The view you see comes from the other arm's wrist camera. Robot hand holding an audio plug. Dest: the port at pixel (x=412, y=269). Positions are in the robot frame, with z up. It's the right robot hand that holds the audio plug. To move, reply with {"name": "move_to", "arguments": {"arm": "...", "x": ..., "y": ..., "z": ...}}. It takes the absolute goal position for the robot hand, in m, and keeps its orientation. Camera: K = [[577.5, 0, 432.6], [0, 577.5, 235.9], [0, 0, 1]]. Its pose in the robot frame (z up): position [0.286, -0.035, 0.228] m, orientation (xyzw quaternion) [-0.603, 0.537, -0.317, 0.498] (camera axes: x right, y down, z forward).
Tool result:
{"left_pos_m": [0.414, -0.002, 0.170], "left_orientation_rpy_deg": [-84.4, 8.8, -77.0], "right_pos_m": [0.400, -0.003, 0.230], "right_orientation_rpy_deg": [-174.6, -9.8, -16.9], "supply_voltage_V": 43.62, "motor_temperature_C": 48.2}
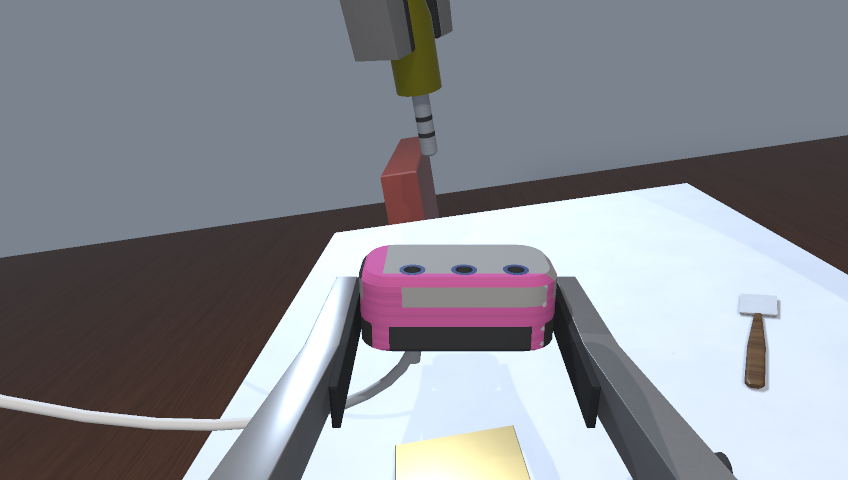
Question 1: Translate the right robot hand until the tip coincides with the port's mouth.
{"name": "move_to", "arguments": {"arm": "right", "x": 0.396, "y": 0.004, "z": 0.205}}
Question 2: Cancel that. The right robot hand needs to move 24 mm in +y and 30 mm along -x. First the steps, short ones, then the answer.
Now at [0.400, -0.003, 0.230]
Move by [-0.030, 0.024, 0.000]
x: 0.400 - 0.030 = 0.370
y: -0.003 + 0.024 = 0.021
z: 0.230 + 0.000 = 0.230
So: {"name": "move_to", "arguments": {"arm": "right", "x": 0.370, "y": 0.021, "z": 0.230}}
